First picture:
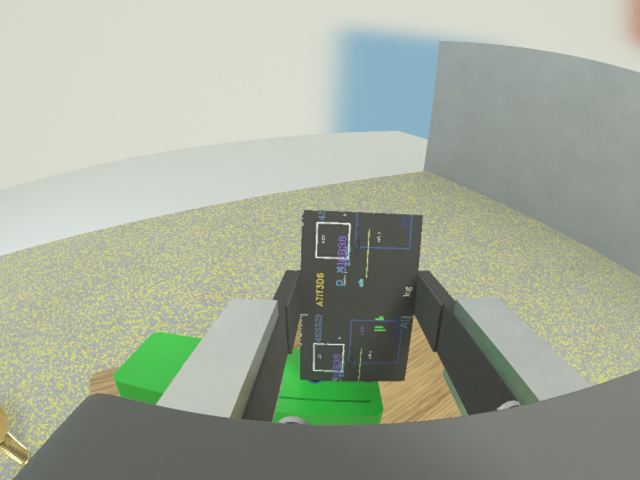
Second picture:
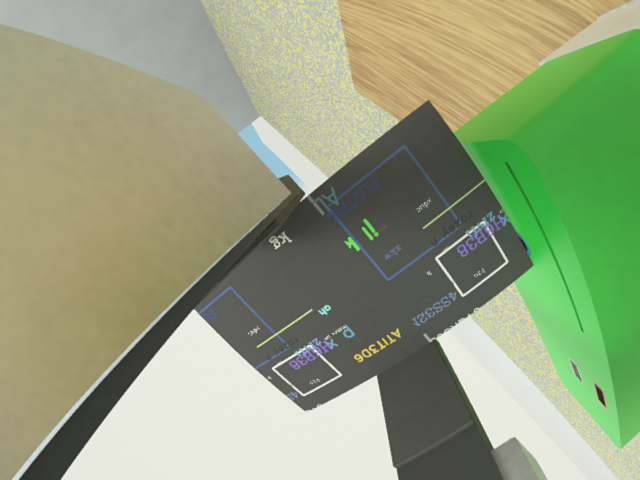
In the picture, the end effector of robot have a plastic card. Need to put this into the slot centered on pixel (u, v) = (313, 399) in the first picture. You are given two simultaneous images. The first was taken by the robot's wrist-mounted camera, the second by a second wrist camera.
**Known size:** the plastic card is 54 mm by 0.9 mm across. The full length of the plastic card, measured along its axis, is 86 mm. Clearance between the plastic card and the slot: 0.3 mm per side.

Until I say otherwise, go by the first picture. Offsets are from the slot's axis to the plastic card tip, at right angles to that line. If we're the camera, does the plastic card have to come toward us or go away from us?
toward us

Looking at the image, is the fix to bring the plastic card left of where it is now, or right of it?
The fix is to bring it left.

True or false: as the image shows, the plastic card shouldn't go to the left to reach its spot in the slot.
False

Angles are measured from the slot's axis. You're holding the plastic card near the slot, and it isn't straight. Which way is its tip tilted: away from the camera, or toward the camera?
toward

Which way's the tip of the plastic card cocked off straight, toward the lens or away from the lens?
Toward
